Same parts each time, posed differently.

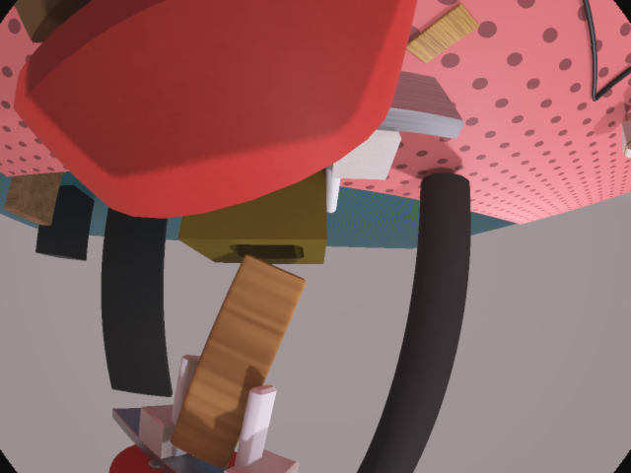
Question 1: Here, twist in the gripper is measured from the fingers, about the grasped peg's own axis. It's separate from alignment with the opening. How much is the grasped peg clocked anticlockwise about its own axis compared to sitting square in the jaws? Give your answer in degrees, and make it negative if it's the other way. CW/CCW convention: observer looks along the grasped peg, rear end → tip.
-28
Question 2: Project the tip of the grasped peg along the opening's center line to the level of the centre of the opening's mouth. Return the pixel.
x=277, y=252

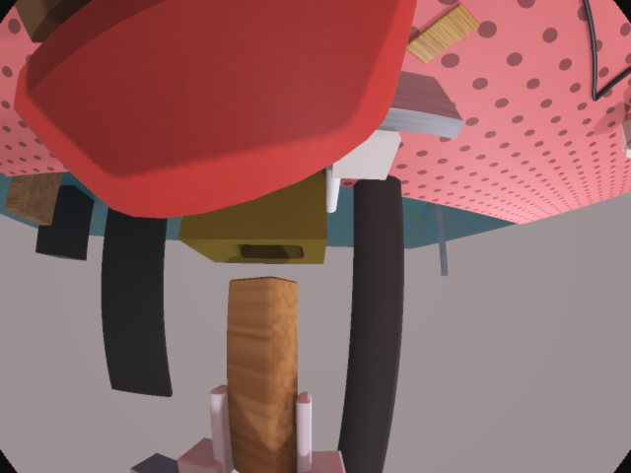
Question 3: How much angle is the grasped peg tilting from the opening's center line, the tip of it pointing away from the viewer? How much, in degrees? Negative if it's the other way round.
0
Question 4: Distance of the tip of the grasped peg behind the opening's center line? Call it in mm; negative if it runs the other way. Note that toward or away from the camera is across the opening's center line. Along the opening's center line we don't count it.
+2.3
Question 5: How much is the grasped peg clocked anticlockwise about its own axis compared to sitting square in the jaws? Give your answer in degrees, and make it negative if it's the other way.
+32
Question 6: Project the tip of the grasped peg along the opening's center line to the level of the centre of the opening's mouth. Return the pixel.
x=264, y=253
